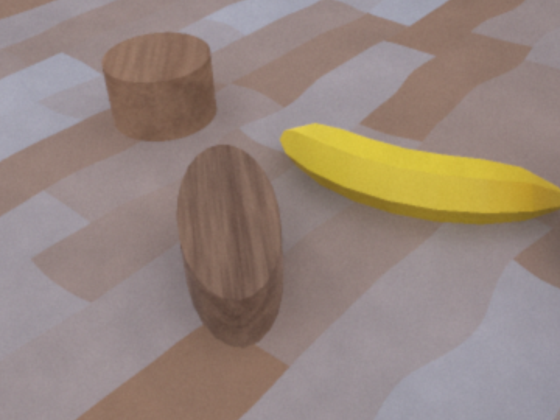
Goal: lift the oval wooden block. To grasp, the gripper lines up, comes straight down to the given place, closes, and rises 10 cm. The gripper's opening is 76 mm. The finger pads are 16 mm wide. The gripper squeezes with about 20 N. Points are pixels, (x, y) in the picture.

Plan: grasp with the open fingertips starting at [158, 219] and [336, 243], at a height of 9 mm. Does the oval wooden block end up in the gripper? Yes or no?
Yes
